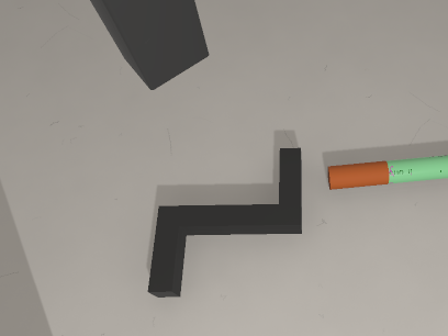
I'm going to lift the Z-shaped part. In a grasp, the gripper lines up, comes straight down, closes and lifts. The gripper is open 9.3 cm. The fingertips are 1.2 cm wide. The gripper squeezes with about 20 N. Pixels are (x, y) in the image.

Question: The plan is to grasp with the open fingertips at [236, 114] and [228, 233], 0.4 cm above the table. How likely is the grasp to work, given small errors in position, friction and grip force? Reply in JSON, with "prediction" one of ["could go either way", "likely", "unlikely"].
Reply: {"prediction": "could go either way"}
